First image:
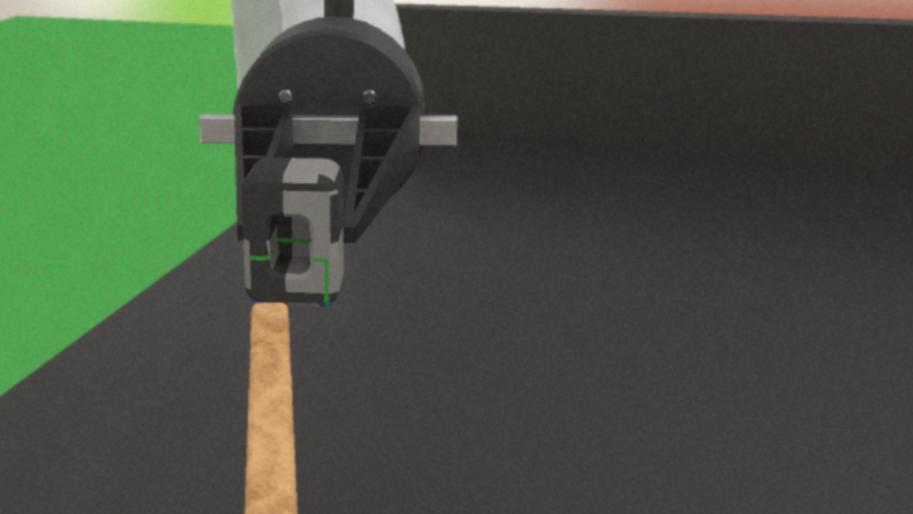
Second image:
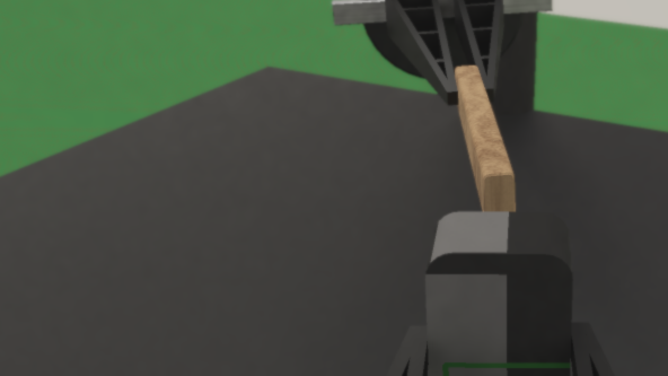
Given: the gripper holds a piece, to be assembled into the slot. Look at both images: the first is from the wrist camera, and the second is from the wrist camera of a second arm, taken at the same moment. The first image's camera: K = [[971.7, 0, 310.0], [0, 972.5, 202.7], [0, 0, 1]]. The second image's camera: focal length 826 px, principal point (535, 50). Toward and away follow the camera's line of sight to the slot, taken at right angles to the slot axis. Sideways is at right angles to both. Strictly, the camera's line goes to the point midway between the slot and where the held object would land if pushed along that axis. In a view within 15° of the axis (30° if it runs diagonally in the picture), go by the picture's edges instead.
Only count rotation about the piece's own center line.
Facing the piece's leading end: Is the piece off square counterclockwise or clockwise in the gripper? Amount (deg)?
0 degrees
